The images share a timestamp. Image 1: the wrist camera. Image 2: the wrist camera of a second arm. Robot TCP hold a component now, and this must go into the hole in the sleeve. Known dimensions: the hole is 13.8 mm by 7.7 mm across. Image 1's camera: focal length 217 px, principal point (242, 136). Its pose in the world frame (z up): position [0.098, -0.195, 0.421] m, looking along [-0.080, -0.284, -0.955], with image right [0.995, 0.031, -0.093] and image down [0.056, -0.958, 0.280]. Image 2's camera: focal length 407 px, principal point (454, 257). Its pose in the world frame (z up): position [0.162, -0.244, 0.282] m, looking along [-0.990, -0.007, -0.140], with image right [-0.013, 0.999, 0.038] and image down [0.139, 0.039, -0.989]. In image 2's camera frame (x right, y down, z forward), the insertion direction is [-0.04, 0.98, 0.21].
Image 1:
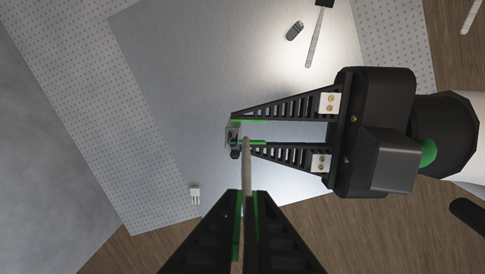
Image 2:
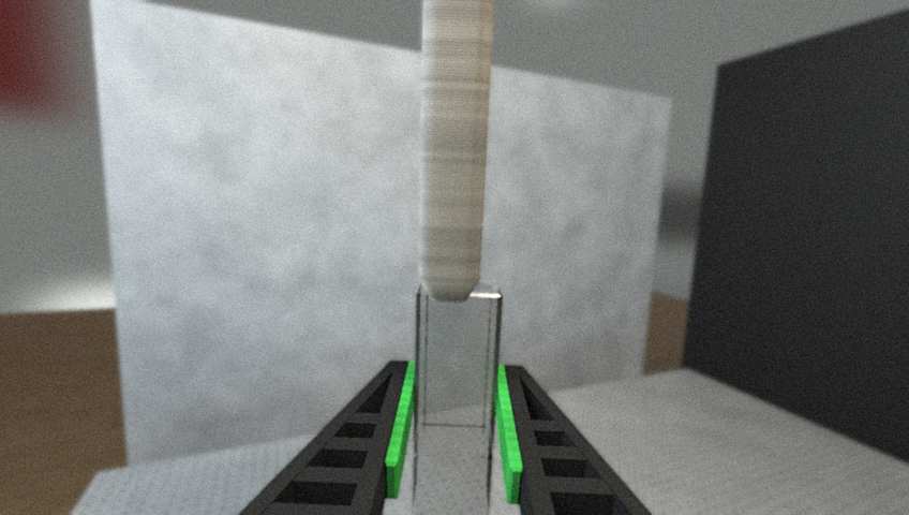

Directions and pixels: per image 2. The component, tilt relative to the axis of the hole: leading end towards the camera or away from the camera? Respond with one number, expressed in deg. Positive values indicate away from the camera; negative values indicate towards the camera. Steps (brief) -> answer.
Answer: Leading end at (448, 299)
30 mm back along its center line: (454, 132)
If it were straight, that would be at (454, 132)
The difference has a component of 0.2 px towards the camera
At about 0.53 px/mm, that's 0.2 / 0.53 = 0.4 mm
Its back end leans asin(0.4 / 30) = 1° that way, so its leading end points away from the camera
=> 1
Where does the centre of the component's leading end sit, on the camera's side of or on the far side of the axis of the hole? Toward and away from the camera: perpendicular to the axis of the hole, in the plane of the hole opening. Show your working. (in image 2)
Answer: Image 2: leading end at (448, 299), hole at (459, 285)
Image 1: leading end at (245, 141), hole at (232, 138)
Let g be the gap along the axis, d the offset away from image 2's camera, and s the offset to the right in image 2
s ≈ -2.1 mm
In image 2 it looks -2.6 mm out along the axis: 0.96 g + 0.28 d = -2.6
In image 1 it looks 10.2 mm across the axis (right is positive): -0.98 d - 0.2 s = 10.2
Solving: g = 0.2 mm, d = -10.0 mm
=> camera's side
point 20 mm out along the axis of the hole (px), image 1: (230, 147)
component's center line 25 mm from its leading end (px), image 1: (245, 153)
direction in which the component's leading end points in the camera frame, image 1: [0.01, -0.28, 0.96]
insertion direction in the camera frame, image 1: [0.02, -0.28, 0.96]
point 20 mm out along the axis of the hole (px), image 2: (463, 189)
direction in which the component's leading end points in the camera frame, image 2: [-0.04, 0.97, 0.22]
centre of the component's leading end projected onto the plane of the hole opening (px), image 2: (448, 300)
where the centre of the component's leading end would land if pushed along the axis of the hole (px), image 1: (245, 141)
